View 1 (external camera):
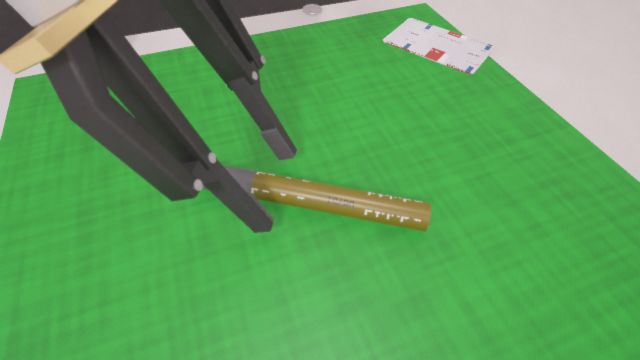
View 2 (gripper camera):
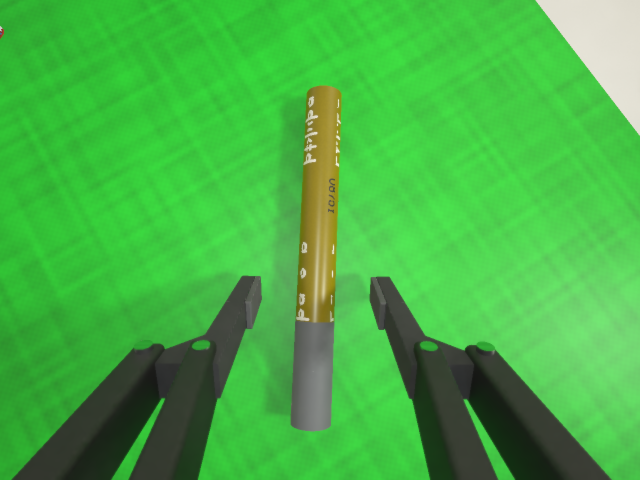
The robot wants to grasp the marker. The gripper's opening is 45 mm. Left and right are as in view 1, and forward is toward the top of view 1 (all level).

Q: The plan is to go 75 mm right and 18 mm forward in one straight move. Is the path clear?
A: No.
